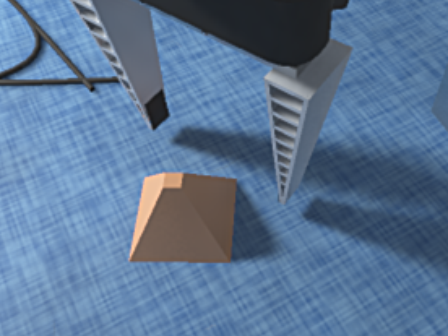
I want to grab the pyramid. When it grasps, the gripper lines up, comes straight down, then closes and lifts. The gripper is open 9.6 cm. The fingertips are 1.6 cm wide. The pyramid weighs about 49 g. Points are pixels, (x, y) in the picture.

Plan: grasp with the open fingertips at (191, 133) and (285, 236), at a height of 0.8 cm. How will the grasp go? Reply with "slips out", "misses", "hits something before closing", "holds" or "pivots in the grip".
slips out
